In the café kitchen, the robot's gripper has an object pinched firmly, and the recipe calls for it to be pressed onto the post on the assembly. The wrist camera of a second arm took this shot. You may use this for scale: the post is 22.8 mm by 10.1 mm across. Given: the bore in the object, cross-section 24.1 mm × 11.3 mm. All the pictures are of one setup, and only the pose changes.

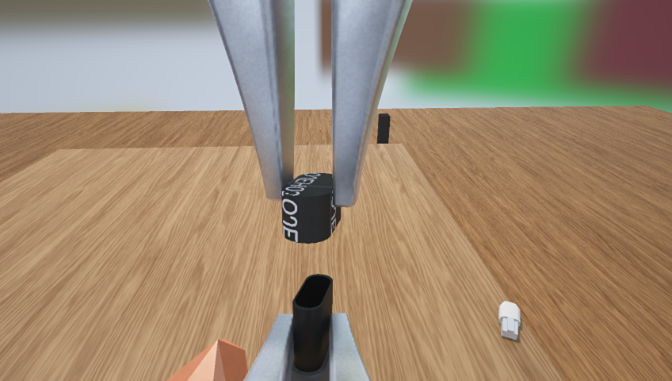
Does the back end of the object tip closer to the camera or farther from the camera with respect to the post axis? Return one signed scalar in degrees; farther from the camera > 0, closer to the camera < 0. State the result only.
0.0
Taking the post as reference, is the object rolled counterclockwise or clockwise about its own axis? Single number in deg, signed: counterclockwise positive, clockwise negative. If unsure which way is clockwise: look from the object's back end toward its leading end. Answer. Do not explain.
0.0
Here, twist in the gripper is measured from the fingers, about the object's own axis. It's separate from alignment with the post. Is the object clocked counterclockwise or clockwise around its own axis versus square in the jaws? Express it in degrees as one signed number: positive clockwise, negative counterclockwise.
0.0
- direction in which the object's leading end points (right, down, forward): [-0.01, 0.96, 0.29]
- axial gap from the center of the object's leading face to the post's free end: 24.0 mm

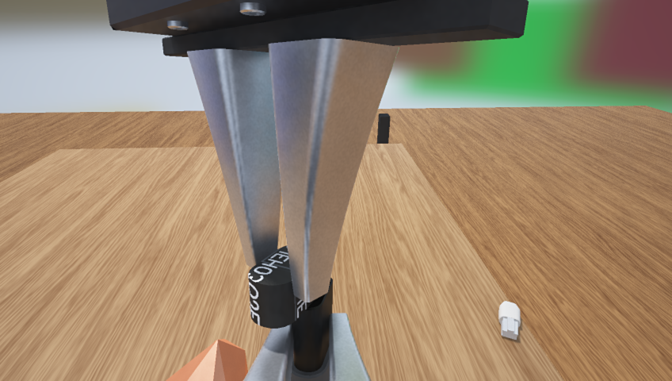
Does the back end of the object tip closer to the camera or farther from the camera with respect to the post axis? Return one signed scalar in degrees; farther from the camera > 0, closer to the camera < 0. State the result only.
-0.1
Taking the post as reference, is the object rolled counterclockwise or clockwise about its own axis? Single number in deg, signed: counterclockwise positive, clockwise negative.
-11.9
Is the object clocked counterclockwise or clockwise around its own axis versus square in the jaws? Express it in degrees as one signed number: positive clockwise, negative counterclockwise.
-19.7
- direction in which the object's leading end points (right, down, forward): [-0.02, 0.96, 0.29]
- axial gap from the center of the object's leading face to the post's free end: 0.2 mm

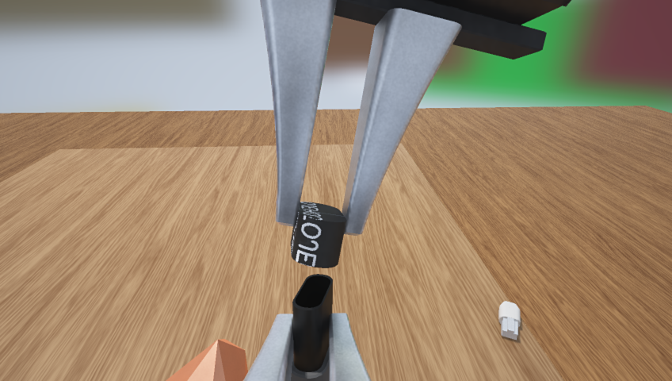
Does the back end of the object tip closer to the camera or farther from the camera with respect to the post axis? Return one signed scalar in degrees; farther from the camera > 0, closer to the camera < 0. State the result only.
+8.6
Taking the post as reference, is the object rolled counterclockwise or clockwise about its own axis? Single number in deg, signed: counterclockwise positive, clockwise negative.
+20.2
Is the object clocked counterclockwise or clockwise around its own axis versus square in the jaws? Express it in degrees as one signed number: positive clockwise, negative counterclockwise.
0.0
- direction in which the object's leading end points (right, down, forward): [-0.18, 0.97, 0.13]
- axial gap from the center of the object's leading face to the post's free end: 14.4 mm

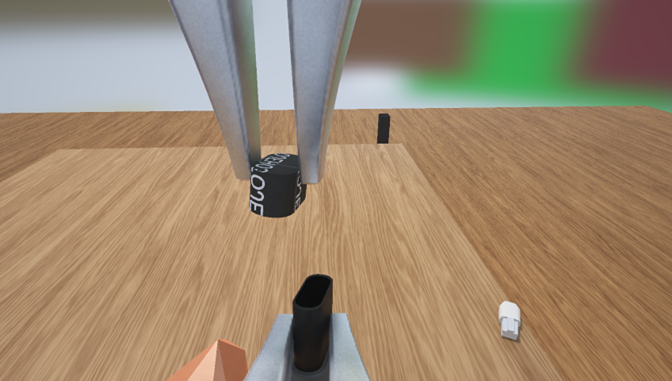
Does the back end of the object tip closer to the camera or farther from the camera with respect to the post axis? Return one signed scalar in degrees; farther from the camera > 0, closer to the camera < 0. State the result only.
-2.6
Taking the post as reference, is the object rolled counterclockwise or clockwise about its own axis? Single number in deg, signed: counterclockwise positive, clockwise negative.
+2.9
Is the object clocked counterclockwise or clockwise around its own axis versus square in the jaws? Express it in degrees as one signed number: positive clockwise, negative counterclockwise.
0.0
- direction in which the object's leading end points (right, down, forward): [-0.12, 0.94, 0.32]
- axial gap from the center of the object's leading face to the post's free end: 28.4 mm

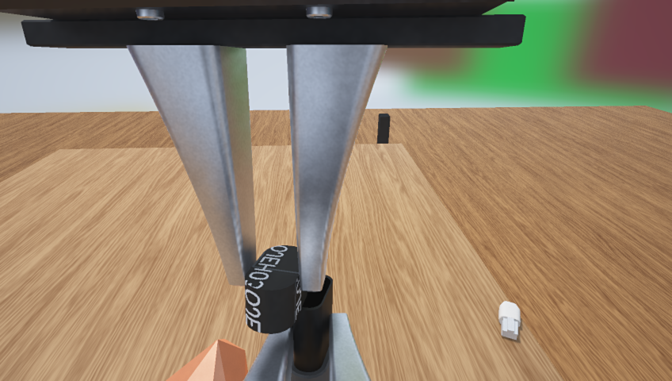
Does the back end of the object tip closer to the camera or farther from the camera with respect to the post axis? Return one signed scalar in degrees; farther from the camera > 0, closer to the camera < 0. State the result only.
-0.9
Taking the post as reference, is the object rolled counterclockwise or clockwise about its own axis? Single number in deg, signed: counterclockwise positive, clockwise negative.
+3.0
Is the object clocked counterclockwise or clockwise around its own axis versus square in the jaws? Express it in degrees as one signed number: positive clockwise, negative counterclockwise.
+2.9
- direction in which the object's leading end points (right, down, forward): [-0.06, 0.95, 0.30]
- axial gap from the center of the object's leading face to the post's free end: 0.5 mm
